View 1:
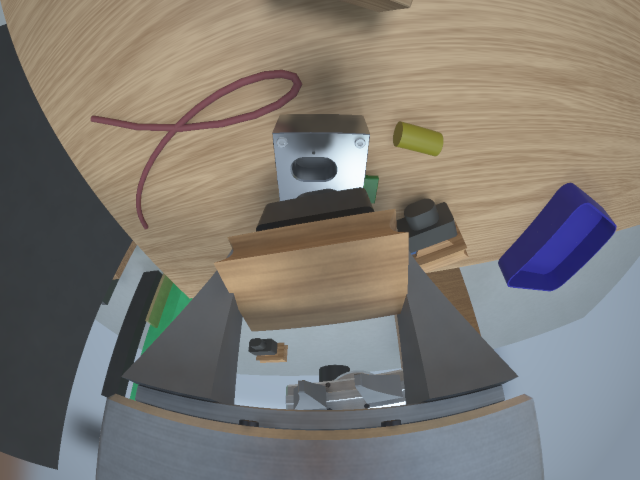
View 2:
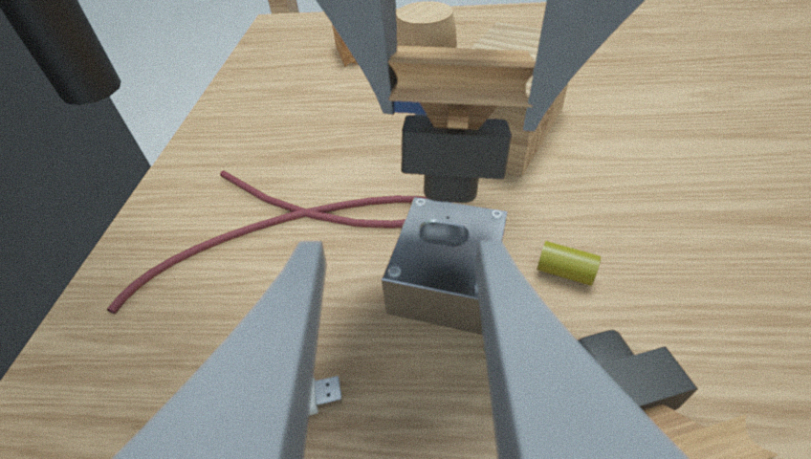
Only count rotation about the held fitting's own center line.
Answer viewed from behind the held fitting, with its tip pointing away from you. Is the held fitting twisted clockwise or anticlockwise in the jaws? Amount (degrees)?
Anticlockwise, 11°

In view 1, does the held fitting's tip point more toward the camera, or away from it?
Away

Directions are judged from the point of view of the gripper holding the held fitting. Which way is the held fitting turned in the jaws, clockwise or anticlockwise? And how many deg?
Anticlockwise, 11°
